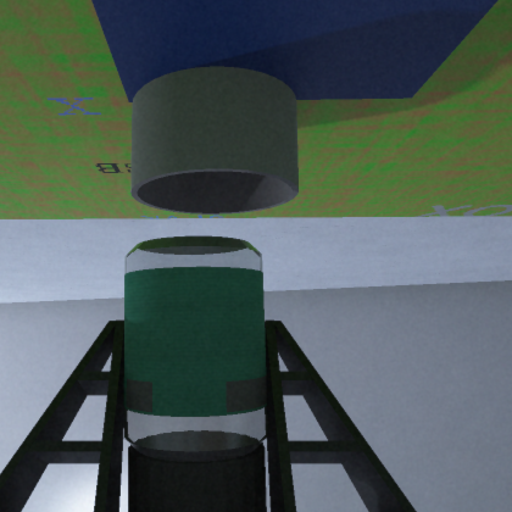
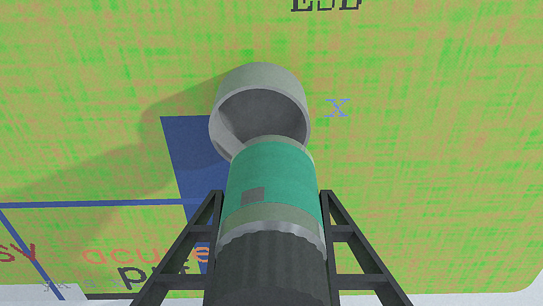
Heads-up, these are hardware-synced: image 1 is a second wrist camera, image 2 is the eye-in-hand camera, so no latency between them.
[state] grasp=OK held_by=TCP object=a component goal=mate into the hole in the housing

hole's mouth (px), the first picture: (214, 195)
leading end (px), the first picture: (193, 246)
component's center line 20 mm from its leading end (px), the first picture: (195, 357)
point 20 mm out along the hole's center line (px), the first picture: (214, 298)
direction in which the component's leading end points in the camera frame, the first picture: [-0.01, -0.99, 0.12]
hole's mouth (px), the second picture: (259, 131)
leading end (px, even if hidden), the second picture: (272, 165)
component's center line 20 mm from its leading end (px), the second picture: (271, 215)
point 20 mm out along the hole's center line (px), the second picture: (257, 172)
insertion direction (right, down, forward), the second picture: [0.00, -0.59, 0.80]
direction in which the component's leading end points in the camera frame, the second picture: [0.01, -0.59, 0.80]
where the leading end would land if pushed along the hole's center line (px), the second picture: (272, 144)
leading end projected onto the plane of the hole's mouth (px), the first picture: (193, 188)
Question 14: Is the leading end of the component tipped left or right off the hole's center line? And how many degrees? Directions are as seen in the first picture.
1 degree left
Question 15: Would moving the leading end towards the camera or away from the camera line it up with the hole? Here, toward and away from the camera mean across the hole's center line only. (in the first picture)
away
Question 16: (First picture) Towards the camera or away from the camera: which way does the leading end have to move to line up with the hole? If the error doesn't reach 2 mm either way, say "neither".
away
